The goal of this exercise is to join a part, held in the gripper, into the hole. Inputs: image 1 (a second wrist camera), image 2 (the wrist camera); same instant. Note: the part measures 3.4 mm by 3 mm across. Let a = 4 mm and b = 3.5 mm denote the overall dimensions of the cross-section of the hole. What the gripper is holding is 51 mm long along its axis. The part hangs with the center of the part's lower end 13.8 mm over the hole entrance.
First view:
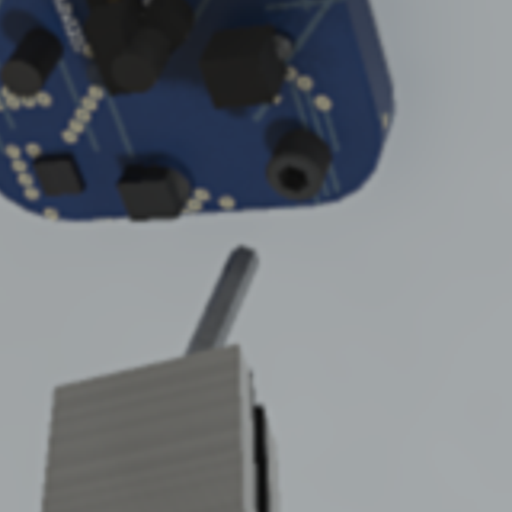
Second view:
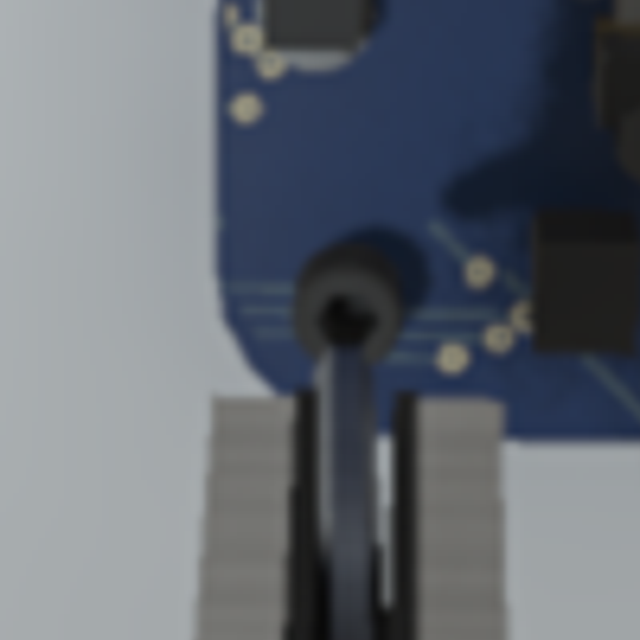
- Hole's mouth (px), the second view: (347, 321)
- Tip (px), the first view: (245, 255)
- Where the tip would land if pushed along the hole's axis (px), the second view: (346, 291)
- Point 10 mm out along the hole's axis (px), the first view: (270, 233)
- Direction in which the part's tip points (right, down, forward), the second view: [0.00, -0.38, 0.93]
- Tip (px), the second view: (344, 371)
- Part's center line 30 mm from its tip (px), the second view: (349, 595)
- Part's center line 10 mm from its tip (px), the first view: (219, 314)
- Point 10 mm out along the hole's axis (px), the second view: (345, 380)
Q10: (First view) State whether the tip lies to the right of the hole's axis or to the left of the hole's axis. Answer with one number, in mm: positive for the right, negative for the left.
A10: -2
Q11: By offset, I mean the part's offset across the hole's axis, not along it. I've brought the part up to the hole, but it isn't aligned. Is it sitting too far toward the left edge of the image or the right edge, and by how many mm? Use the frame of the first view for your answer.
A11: The left edge, 2 mm
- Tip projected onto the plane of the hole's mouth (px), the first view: (277, 180)
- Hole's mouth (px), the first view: (293, 179)
